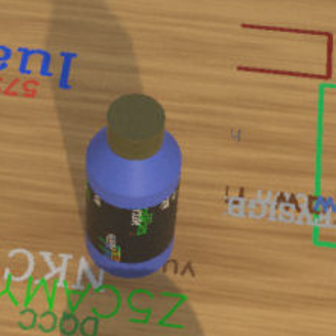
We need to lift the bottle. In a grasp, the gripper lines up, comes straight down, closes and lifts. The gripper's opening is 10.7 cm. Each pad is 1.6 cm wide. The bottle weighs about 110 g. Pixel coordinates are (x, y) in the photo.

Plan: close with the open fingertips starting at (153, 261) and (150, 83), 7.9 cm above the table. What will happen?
It's held firmly, and lifts cleanly.
